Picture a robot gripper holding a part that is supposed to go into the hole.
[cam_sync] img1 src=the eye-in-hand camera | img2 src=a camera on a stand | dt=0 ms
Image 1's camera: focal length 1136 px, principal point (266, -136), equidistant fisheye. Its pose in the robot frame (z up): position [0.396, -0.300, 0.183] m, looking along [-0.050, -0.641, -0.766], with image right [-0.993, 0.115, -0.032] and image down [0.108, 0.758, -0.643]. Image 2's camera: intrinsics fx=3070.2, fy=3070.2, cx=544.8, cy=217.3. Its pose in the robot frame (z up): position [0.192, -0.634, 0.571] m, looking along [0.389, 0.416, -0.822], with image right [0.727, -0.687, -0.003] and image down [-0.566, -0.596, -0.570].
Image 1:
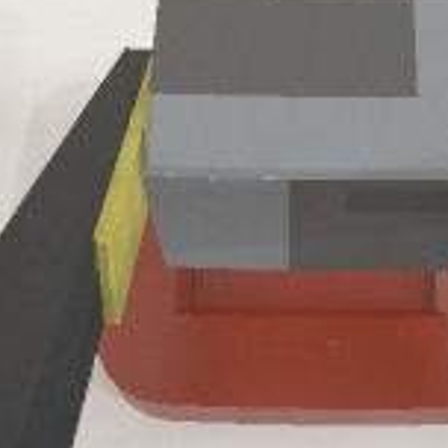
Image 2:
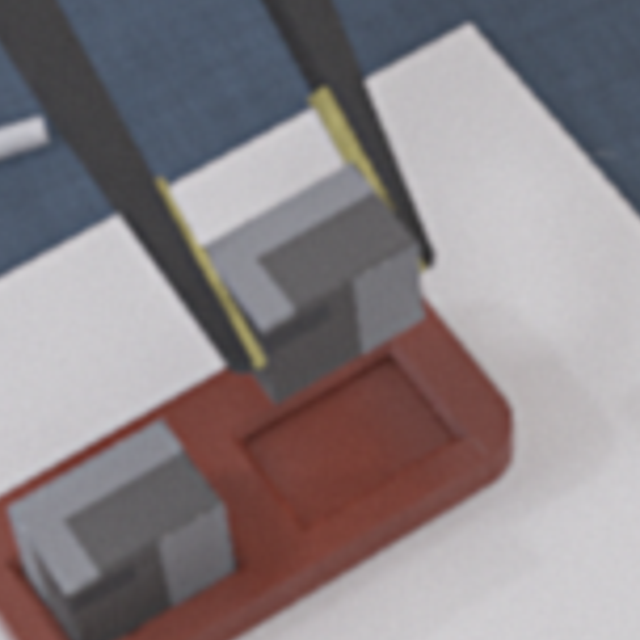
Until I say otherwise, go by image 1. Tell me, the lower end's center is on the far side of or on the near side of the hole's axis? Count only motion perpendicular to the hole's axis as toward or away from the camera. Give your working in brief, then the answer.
Image 1: lower end at (313, 185), hole at (313, 227)
Image 2: lower end at (319, 322), hole at (348, 433)
Let g be the gap along the axis, d the offset away from image 1's camera, and s the offset to the right in image 1
s ≈ -0.1 mm
In image 1 it looks 5.4 mm out along the axis: 0.37 g + 0.93 d = 5.4
In image 2 it looks 22.8 mm out along the axis: 0.51 g - 0.76 d - 0.4 s = 22.8
Solving: g = 33.4 mm, d = -7.5 mm
Answer: Near side
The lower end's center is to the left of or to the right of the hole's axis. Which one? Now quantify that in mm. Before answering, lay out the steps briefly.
Lower end at (313, 185), hole at (313, 227)
Gap along the axis ≈ 33.3 mm
Pushed straight in, it lands at (312, 272)
Its miss has a component of 0.4 px left
Scale that way ≈ 6.52 px/mm
Offset = 0.4 / 6.52 = 0.1 mm
Answer: 0.1 mm left
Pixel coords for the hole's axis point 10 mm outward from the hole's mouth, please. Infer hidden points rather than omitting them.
(313, 202)
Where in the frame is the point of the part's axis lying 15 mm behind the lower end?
(315, 133)
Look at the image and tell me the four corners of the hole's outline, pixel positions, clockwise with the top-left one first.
(198, 152), (430, 154), (436, 304), (188, 302)
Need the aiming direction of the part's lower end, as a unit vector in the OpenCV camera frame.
[0.02, 0.64, 0.77]
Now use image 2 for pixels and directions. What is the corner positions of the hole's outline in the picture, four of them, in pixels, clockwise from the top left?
(240, 434), (389, 347), (456, 432), (305, 522)
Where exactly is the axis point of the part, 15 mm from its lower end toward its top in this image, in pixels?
(313, 282)
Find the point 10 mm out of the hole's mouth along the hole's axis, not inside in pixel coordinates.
(345, 408)
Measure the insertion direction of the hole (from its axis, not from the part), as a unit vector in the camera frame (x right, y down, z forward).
[0.00, 0.57, 0.82]
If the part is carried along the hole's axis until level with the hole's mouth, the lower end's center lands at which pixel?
(329, 408)
